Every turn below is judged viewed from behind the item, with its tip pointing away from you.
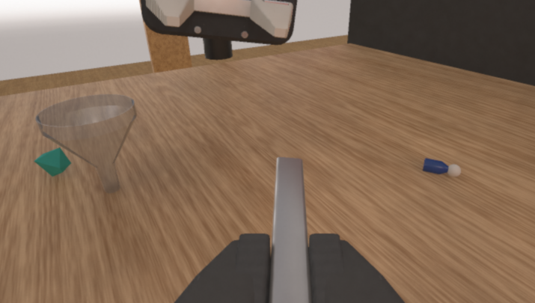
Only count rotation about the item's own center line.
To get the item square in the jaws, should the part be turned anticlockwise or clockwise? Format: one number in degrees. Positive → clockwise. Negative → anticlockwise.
-6
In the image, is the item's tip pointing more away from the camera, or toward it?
away
